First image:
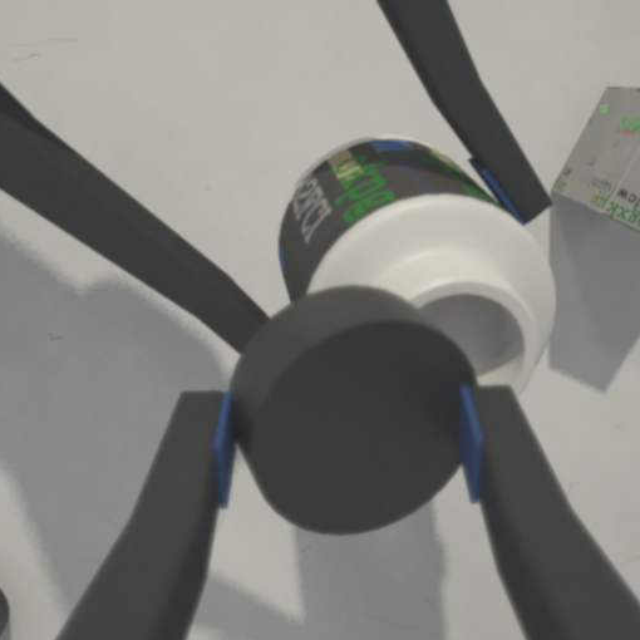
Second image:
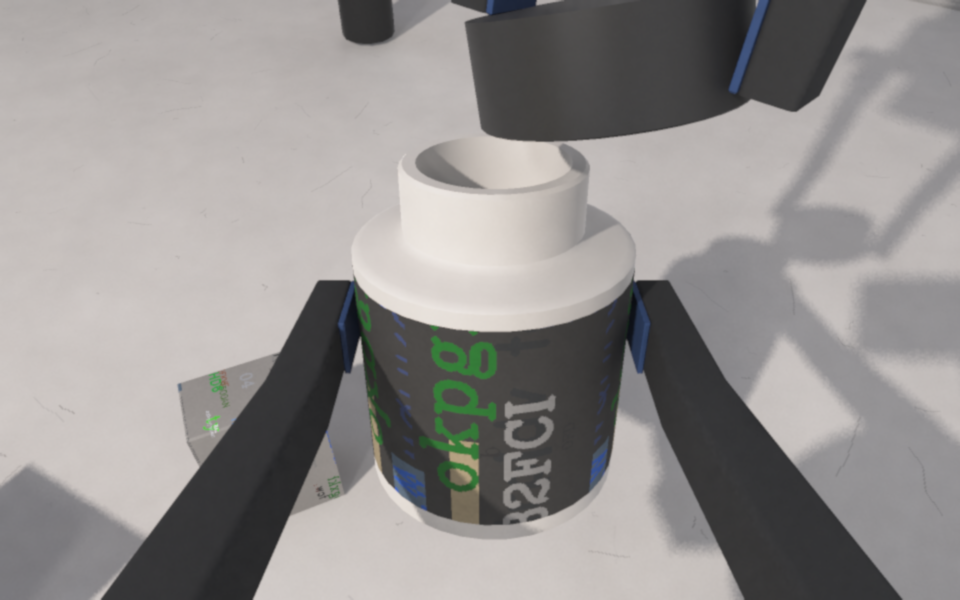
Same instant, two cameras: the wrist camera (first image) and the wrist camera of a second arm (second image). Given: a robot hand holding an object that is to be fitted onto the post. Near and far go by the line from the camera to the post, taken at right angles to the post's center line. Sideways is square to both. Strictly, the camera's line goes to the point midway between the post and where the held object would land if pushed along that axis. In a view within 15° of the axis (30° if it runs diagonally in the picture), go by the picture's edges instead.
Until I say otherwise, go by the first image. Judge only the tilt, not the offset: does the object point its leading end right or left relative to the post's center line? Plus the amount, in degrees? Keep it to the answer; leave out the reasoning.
10 degrees left
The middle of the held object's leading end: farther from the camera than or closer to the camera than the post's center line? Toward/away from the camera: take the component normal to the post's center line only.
closer
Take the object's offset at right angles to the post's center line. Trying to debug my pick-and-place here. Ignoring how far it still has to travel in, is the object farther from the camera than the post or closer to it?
Closer
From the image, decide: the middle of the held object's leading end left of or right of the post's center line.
left
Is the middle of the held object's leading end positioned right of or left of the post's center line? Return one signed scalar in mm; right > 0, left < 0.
-20.3
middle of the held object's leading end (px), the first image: (338, 390)
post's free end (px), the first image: (454, 361)
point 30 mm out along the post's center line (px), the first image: (510, 453)
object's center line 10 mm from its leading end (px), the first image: (360, 420)
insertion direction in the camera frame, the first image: [-0.17, -0.48, 0.86]
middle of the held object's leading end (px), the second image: (612, 107)
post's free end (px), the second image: (493, 160)
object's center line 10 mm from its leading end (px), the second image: (606, 31)
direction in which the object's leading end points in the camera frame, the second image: [0.15, 0.90, 0.41]
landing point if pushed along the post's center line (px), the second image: (603, 200)
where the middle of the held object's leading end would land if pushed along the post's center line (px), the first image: (325, 351)
